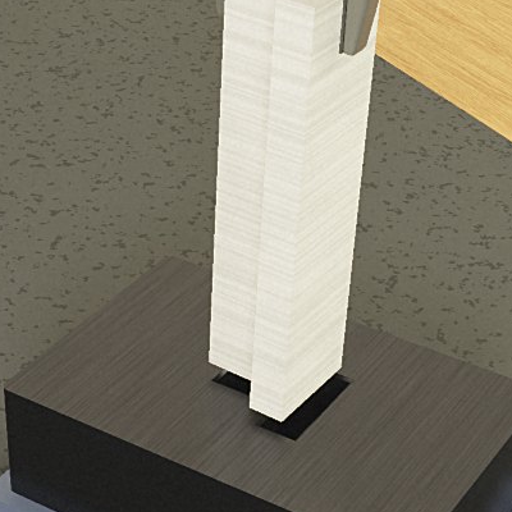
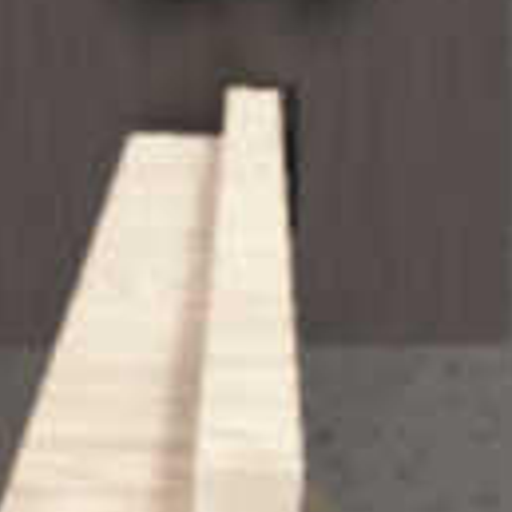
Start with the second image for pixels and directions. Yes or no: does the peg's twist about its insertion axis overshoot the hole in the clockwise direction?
Yes
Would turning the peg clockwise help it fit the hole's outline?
No.
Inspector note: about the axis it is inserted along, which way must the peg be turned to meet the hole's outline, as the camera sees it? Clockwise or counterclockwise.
counterclockwise
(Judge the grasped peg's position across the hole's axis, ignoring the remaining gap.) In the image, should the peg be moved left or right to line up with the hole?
Right
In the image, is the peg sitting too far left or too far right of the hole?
Left
